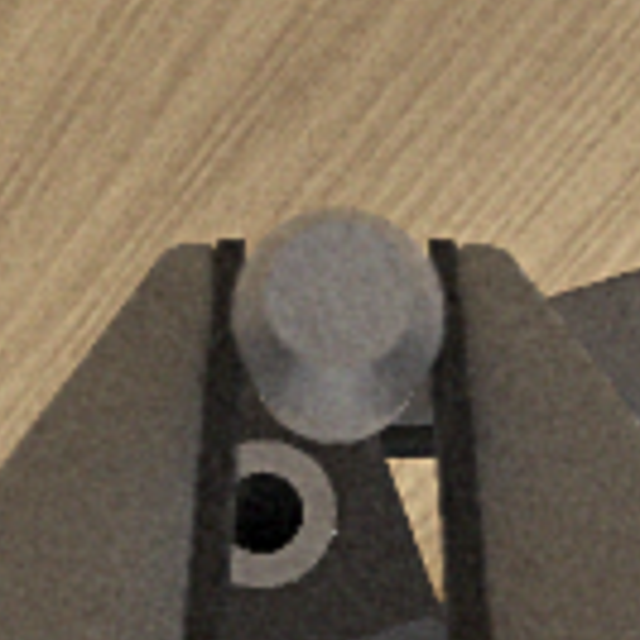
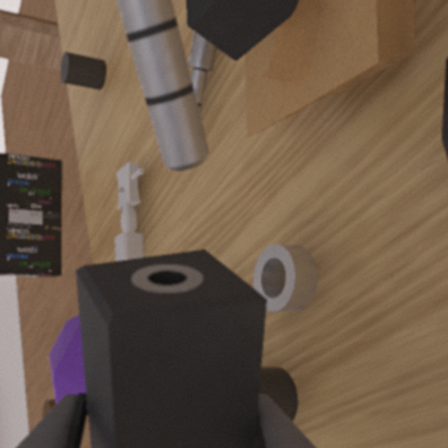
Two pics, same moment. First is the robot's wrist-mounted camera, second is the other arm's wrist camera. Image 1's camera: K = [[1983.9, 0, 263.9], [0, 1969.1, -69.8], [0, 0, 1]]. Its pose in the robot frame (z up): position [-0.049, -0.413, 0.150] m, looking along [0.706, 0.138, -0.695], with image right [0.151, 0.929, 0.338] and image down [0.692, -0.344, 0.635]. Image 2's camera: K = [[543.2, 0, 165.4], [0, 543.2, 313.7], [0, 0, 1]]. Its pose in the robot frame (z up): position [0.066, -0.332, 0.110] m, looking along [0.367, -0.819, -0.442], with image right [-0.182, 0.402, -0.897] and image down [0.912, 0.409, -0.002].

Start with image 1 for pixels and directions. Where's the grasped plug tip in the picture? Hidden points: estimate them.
(333, 392)

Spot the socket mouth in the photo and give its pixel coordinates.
(262, 512)

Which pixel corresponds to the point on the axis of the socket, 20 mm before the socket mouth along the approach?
(239, 428)

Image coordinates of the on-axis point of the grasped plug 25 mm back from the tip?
(334, 361)

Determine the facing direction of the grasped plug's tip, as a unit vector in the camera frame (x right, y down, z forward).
[0.03, 0.30, 0.95]

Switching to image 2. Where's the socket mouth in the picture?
(167, 277)

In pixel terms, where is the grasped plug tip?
(188, 165)

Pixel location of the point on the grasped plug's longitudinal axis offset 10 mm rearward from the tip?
(168, 89)

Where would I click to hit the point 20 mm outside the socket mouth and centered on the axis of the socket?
(166, 151)

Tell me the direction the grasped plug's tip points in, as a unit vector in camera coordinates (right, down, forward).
[0.28, 0.83, 0.48]

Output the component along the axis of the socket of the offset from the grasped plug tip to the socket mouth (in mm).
19.4 mm

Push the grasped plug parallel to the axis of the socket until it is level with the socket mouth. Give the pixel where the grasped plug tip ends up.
(186, 294)

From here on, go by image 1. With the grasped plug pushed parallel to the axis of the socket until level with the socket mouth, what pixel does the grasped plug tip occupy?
(345, 477)

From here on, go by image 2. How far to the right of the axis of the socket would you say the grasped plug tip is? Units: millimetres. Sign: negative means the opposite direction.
+3.1

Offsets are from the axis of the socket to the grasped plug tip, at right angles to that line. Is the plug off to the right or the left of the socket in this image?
The right

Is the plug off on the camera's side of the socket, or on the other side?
the camera's side

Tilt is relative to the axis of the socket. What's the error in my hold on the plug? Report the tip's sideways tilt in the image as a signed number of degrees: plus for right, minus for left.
15.8°

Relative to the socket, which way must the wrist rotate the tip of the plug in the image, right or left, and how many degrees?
Left, 15.8 degrees

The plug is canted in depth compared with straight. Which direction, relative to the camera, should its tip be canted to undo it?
Toward the camera
